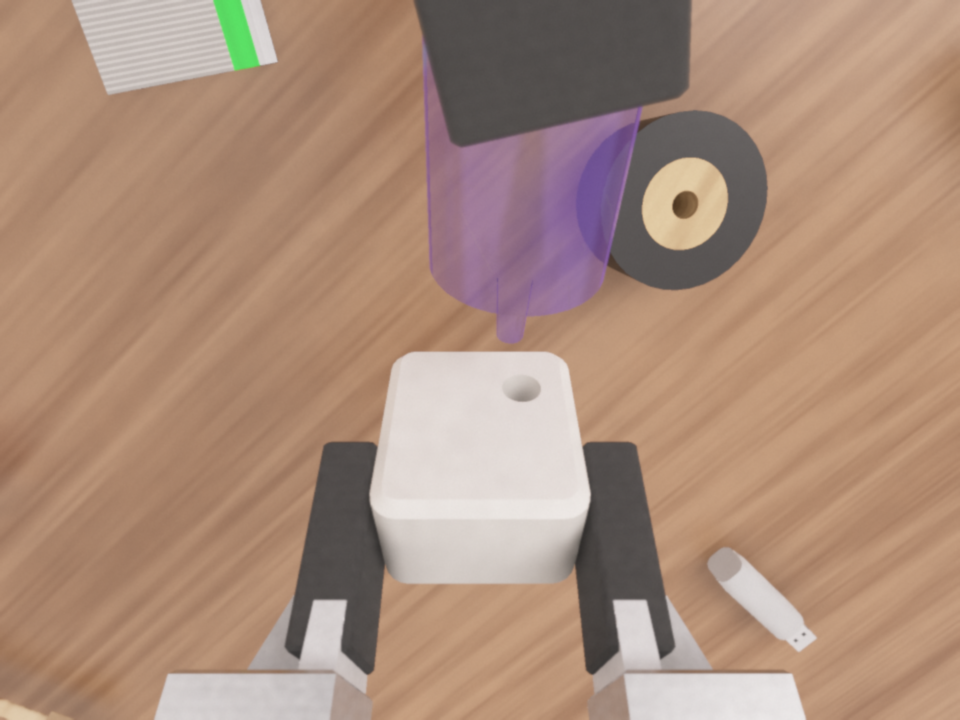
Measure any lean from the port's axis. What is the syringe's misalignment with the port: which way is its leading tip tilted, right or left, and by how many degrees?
Left, 2 degrees

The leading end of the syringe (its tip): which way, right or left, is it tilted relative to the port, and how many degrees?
Left, 2°

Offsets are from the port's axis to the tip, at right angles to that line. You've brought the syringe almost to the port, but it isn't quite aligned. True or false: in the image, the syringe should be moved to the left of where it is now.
False

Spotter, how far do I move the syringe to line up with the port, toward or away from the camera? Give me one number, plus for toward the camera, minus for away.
+3 mm
